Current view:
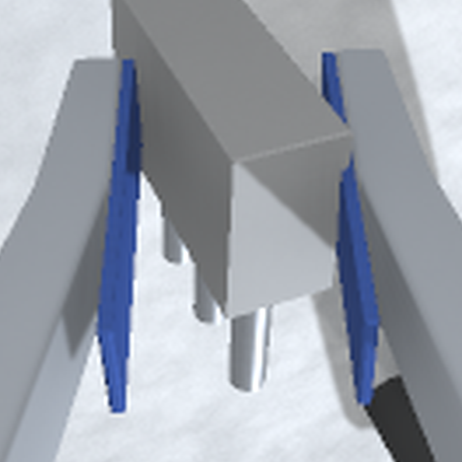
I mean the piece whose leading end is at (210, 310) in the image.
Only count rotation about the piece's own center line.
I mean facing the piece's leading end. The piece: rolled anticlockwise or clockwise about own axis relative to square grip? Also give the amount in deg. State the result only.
clockwise, 22 degrees
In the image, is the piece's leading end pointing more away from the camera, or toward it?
away
